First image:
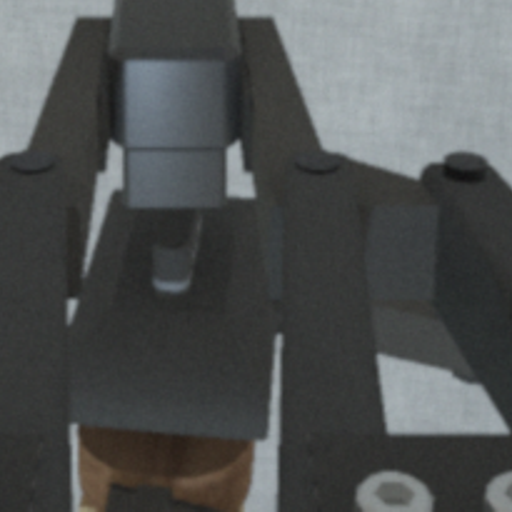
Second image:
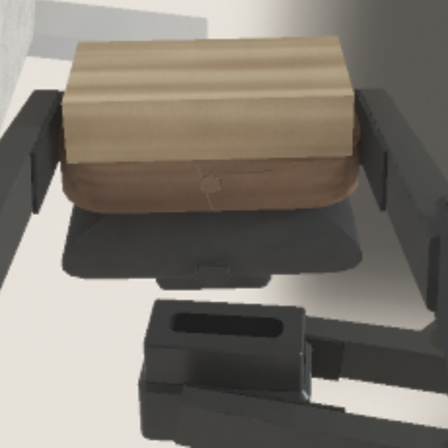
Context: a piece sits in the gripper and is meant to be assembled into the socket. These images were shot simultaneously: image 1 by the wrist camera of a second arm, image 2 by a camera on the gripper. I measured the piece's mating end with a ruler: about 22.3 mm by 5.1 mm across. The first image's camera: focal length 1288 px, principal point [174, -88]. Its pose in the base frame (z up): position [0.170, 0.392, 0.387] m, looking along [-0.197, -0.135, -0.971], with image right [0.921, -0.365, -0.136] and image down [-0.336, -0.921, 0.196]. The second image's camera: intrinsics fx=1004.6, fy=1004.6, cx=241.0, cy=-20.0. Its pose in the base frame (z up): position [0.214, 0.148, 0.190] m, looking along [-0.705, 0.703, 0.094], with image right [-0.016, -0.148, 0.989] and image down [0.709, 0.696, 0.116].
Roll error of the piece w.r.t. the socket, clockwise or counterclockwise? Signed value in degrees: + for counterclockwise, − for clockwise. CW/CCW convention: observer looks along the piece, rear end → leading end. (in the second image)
+7.3
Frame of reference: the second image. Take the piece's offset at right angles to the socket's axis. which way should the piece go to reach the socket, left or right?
right
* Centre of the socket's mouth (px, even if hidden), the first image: [174, 149]
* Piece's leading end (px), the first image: [179, 207]
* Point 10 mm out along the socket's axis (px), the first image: [174, 208]
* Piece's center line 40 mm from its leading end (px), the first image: [179, 422]
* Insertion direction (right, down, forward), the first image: [0.00, -0.94, -0.35]
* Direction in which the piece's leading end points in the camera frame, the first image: [0.00, -0.94, -0.35]
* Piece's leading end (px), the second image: [213, 280]
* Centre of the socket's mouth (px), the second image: [225, 324]
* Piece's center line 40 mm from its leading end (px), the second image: [209, 99]
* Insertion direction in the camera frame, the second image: [0.01, 0.92, 0.38]
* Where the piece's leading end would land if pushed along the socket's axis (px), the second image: [215, 326]
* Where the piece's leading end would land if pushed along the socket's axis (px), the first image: [179, 141]
